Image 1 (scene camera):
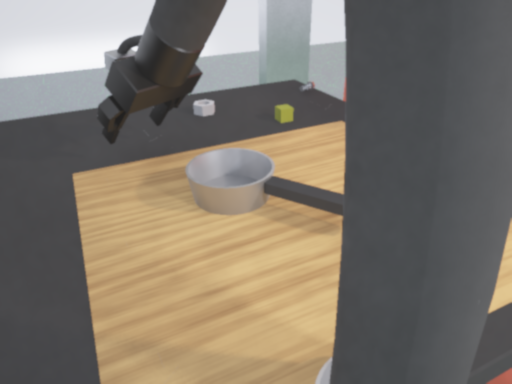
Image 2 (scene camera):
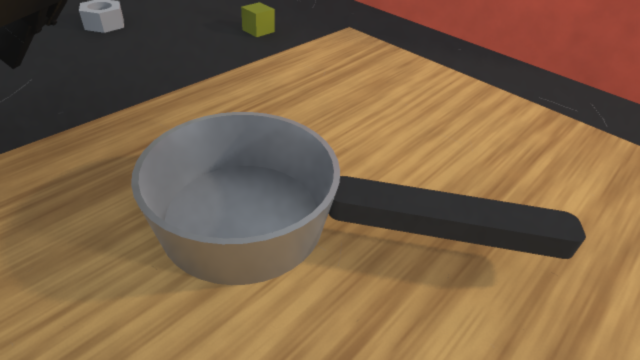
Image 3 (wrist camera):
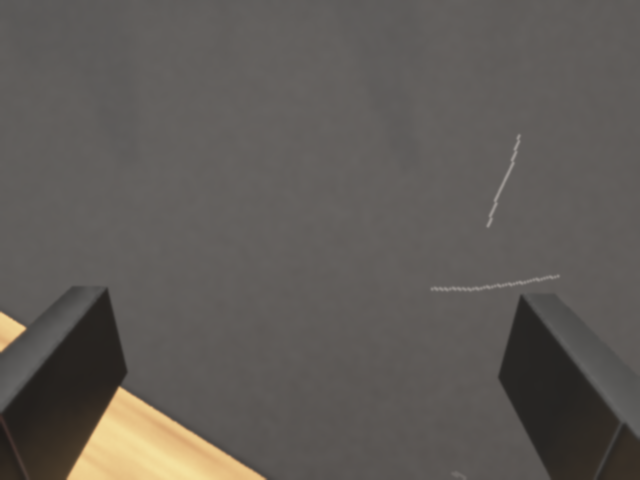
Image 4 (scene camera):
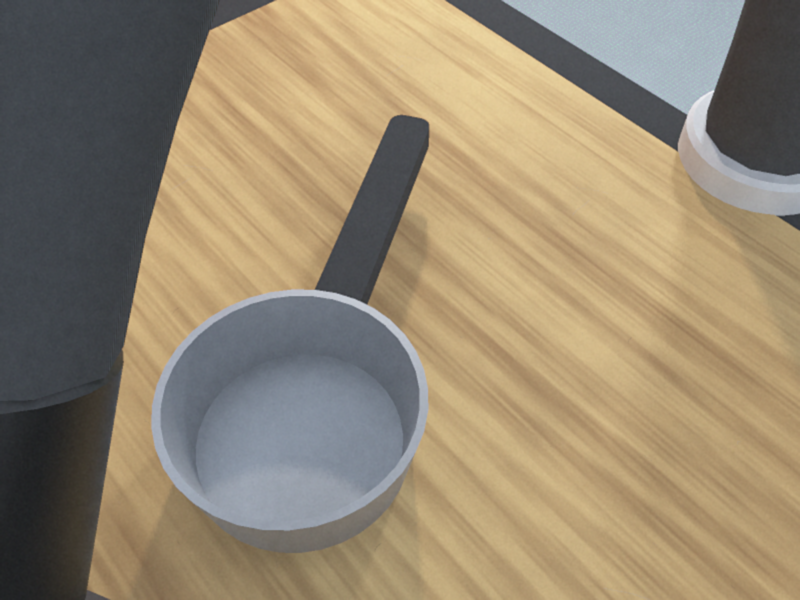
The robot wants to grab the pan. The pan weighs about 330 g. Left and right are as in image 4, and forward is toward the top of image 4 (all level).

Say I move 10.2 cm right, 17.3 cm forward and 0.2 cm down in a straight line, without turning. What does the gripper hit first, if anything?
The pan
